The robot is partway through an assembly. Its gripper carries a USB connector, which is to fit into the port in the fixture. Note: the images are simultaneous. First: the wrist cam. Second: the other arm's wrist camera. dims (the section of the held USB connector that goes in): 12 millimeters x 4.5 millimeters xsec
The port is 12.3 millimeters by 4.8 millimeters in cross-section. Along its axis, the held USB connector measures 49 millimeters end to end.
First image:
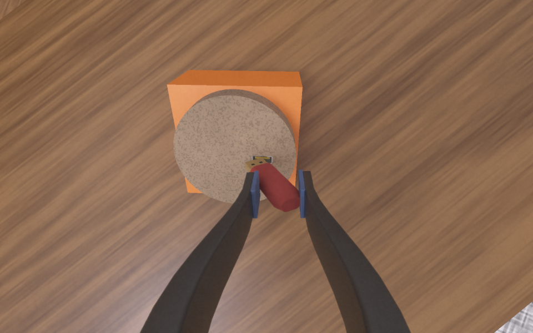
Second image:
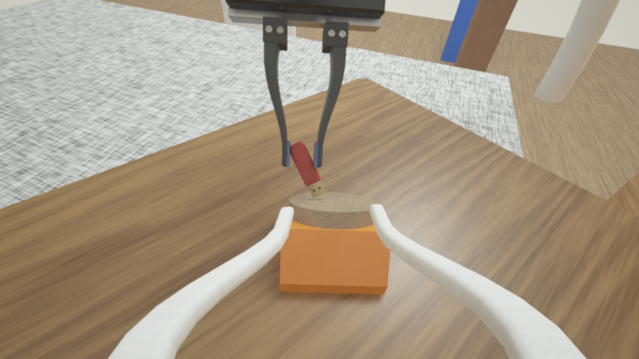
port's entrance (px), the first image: (262, 159)
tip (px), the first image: (253, 162)
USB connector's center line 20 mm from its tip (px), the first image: (266, 177)
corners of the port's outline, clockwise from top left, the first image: (252, 156), (271, 156), (271, 163), (252, 162)
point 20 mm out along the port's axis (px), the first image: (259, 176)
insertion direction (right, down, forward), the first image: [0.06, -0.52, 0.85]
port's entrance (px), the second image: (313, 199)
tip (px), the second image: (319, 194)
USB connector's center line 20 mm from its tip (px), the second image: (309, 174)
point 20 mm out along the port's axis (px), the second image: (314, 176)
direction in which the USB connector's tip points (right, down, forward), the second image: [0.42, 0.88, 0.21]
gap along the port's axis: 4.5 mm
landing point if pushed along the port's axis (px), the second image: (319, 199)
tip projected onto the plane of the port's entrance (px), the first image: (254, 159)
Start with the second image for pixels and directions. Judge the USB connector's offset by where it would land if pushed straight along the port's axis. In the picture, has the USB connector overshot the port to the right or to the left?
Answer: It has overshot to the right.
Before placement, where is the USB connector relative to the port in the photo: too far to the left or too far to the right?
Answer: It's too far to the right.
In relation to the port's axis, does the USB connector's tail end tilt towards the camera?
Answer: yes
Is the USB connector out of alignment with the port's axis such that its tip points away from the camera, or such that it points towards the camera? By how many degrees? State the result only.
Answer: away, 5°
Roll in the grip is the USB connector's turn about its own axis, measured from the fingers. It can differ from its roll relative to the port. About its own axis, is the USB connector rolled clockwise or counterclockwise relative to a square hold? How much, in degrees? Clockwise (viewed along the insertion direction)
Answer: counterclockwise, 1°
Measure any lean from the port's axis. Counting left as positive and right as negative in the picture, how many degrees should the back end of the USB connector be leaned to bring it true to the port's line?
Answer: -27°
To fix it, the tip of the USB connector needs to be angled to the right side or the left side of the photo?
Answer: It needs to be angled to the left side.
